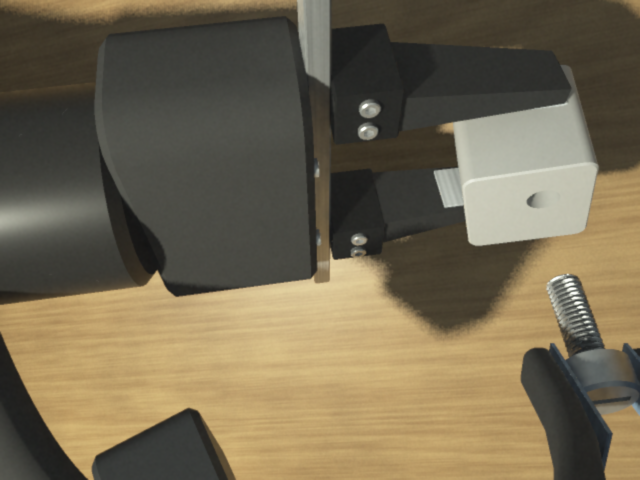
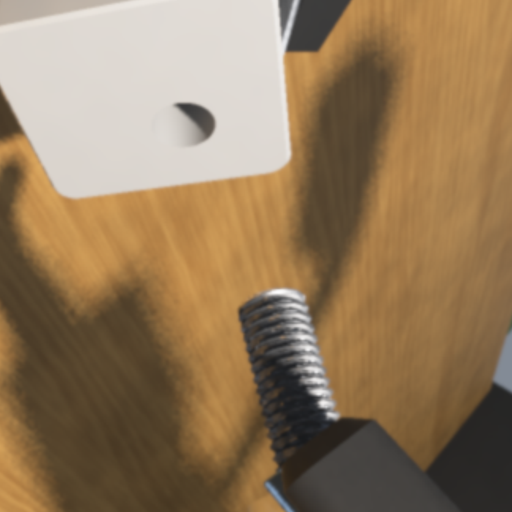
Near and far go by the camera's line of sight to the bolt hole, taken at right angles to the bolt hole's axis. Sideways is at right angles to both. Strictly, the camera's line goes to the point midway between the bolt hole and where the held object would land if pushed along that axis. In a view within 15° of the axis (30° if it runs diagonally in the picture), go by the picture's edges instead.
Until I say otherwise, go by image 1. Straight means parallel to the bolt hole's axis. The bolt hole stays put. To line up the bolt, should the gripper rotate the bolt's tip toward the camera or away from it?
Rotate the tip 8.9° toward the camera.
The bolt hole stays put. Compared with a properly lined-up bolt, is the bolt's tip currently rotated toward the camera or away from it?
The tip is rotated 8.9° away from the camera.
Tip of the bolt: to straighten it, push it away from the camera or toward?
Toward
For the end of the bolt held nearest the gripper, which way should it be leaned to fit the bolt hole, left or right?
left
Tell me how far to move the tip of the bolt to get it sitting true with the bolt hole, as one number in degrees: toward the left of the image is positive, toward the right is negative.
-5.6°
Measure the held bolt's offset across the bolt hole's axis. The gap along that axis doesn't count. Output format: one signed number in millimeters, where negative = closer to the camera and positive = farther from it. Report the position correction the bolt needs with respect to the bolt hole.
10.1
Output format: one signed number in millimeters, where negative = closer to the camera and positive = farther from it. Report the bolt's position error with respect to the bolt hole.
-10.1
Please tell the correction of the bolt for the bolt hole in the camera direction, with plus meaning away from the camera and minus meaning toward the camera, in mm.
+10.1 mm
